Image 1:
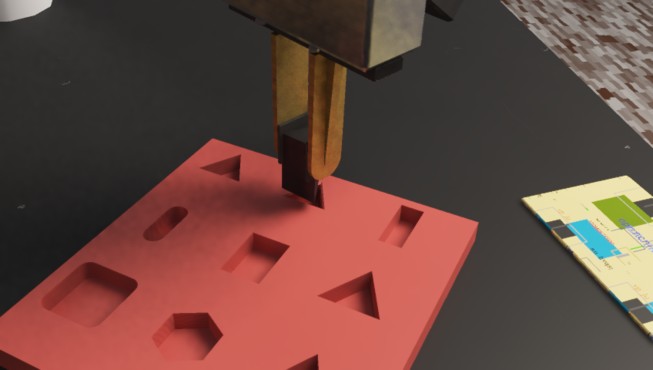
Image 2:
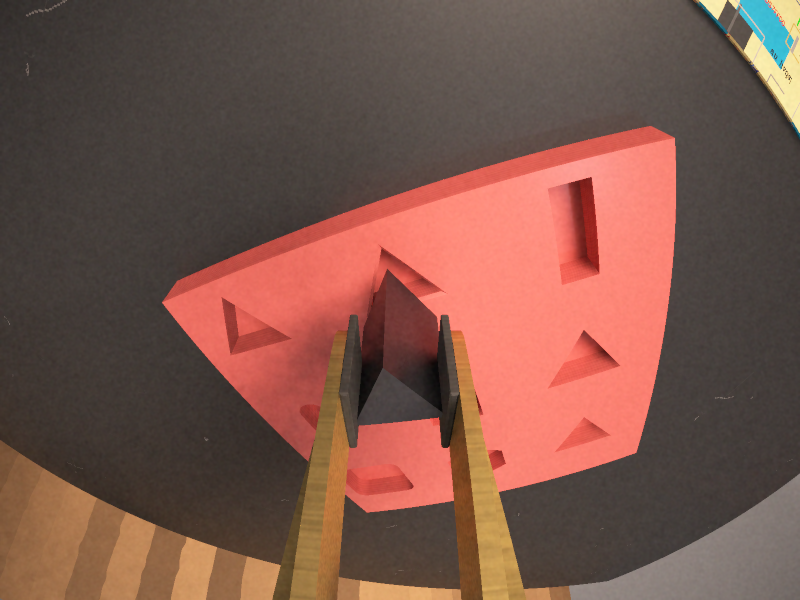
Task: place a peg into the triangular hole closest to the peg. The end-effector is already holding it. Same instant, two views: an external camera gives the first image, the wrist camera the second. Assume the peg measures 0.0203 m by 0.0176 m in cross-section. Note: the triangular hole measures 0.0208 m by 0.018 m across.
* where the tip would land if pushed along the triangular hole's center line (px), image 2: [396, 295]
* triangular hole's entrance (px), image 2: [397, 286]
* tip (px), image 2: [396, 305]
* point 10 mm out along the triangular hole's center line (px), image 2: [397, 310]
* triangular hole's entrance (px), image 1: [309, 195]
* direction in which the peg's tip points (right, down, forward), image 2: [0.00, -0.61, 0.80]

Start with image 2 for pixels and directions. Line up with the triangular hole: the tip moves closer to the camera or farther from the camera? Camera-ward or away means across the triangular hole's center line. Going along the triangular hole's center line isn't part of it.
closer

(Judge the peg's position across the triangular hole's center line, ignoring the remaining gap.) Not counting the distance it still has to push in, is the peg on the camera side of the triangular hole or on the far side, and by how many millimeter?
On the far side, 2.8 mm.
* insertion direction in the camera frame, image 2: [0.00, -0.61, 0.80]
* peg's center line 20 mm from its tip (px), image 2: [395, 361]
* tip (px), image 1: [305, 190]
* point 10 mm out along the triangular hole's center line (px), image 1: [310, 179]
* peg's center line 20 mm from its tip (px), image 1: [305, 156]

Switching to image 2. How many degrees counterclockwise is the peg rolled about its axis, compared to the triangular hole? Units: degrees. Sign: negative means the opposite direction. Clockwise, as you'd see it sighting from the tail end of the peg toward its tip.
-10

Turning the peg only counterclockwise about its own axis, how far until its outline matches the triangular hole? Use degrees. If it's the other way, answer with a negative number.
10
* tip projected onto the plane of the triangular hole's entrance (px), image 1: [304, 197]

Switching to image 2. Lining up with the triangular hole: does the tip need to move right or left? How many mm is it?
0.4 mm right

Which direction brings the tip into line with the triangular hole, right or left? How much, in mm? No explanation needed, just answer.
0.4 mm right
